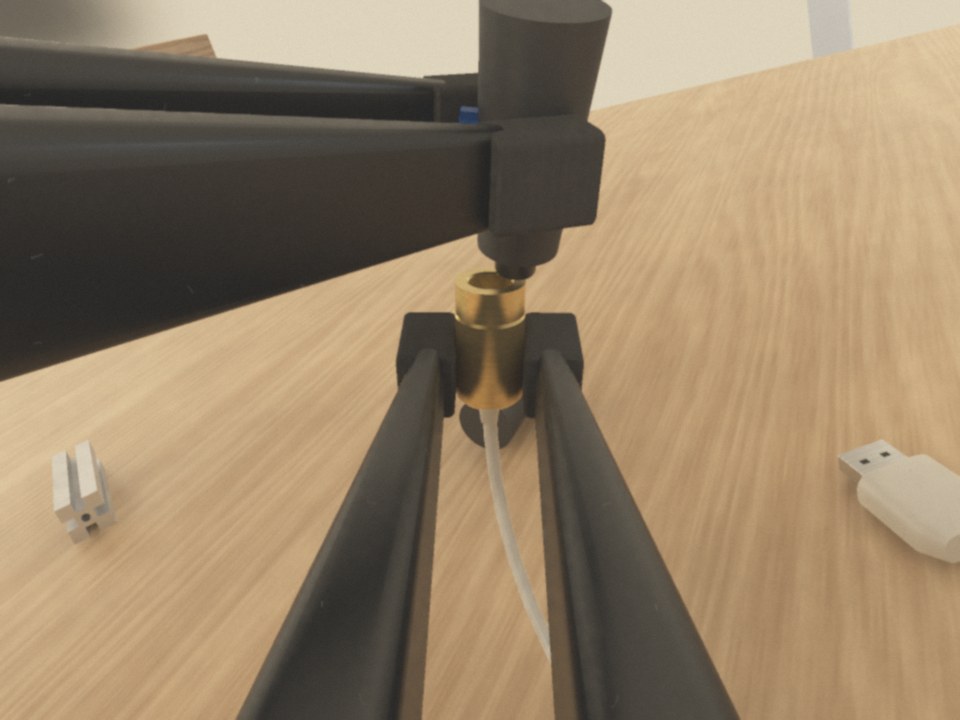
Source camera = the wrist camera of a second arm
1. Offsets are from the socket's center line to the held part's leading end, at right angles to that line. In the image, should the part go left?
Yes
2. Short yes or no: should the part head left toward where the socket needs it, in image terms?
Yes
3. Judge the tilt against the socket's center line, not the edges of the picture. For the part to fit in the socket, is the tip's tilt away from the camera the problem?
Yes
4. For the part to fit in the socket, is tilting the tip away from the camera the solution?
No
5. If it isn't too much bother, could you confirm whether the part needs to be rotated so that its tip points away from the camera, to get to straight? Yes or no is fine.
No
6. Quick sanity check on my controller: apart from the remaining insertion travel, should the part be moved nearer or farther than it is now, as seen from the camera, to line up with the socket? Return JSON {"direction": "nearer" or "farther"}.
{"direction": "nearer"}
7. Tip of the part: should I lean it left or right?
Right.
